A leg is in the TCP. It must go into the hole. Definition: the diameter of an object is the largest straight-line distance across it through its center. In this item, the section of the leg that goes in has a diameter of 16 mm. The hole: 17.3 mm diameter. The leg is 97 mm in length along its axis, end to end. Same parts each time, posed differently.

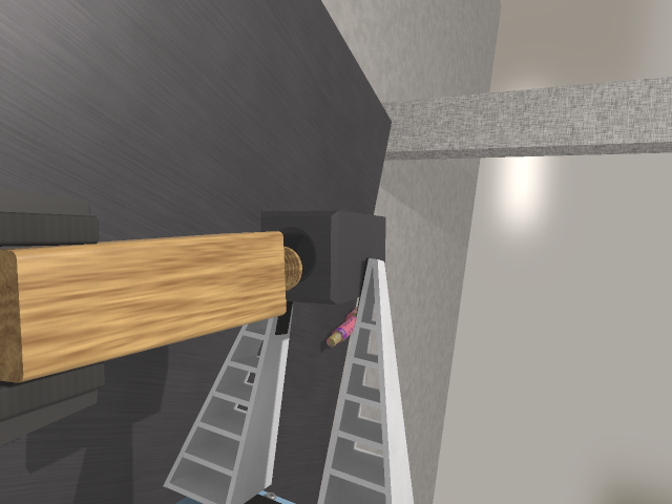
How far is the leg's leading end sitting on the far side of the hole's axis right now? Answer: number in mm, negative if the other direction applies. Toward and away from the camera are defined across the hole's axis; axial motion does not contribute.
+1.1

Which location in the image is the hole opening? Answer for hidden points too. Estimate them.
(290, 255)

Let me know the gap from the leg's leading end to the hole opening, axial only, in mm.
4.5 mm

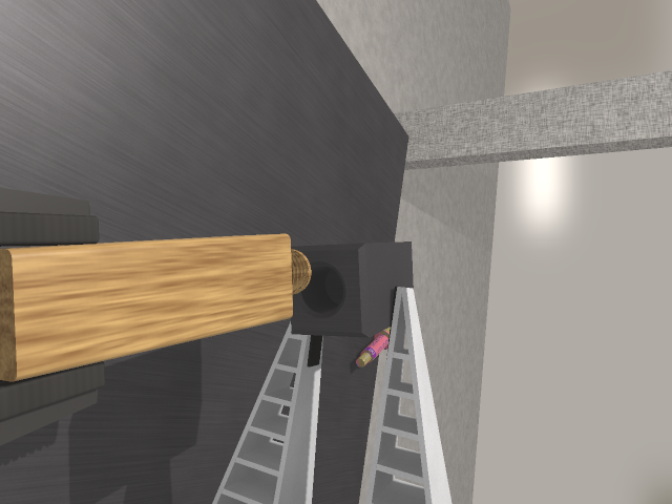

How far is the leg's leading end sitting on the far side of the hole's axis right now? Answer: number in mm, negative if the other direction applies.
+4.8

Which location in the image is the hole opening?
(319, 290)

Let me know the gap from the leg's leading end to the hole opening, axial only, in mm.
8.6 mm

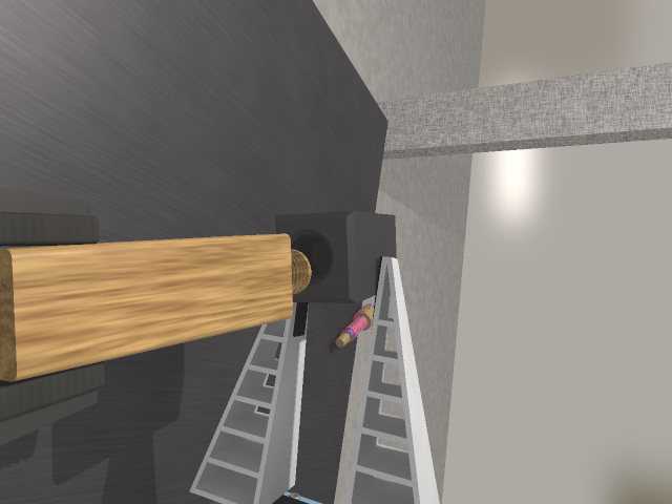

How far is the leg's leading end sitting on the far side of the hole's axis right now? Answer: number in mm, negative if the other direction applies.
+2.2

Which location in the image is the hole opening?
(307, 257)

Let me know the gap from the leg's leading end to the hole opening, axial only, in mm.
9.3 mm

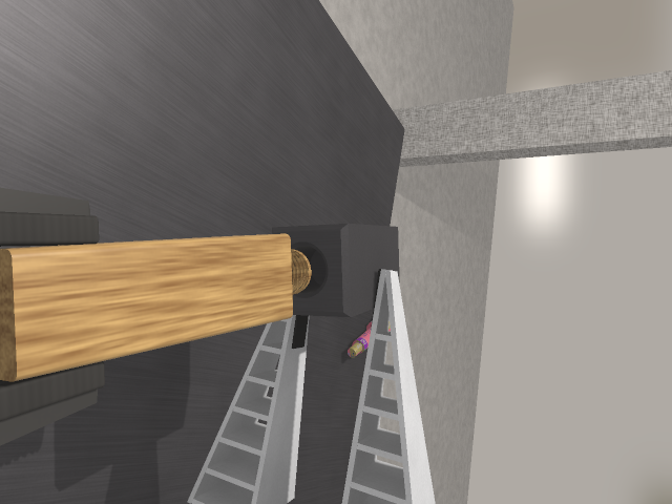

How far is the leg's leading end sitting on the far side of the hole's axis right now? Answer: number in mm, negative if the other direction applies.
0.0

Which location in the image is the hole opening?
(302, 270)

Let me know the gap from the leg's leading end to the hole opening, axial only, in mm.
7.5 mm
